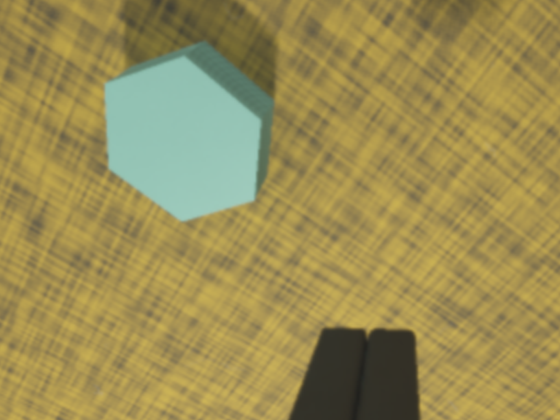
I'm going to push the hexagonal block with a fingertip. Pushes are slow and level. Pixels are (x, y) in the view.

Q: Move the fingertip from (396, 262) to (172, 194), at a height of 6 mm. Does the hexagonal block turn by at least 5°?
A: Yes.

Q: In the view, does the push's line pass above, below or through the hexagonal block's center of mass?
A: Below it
